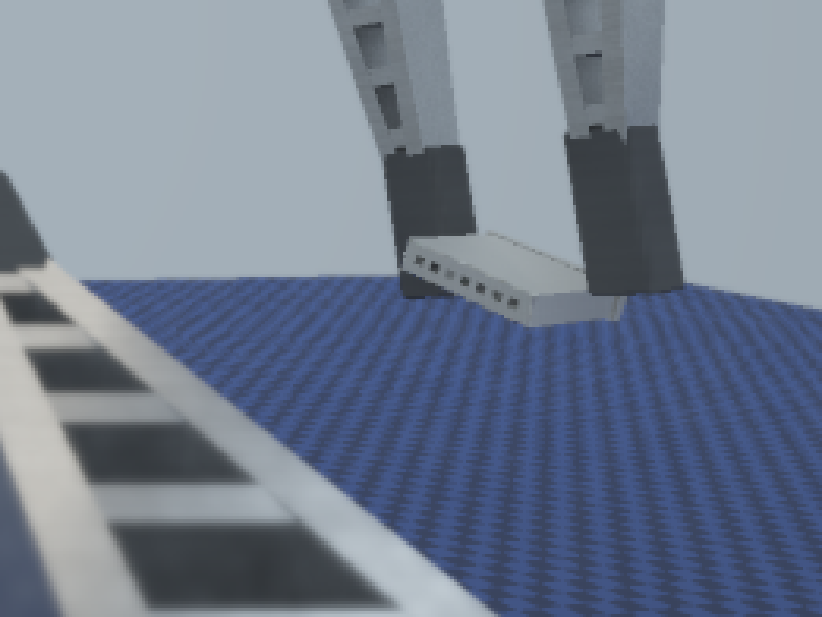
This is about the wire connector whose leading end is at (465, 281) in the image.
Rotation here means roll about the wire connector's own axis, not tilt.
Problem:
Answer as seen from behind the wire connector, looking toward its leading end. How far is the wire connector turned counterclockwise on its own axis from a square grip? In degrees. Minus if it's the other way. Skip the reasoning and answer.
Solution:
+25

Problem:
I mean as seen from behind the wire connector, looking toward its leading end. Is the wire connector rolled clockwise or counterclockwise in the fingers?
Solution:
Counterclockwise

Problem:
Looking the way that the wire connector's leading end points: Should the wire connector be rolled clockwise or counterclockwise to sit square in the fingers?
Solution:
Clockwise
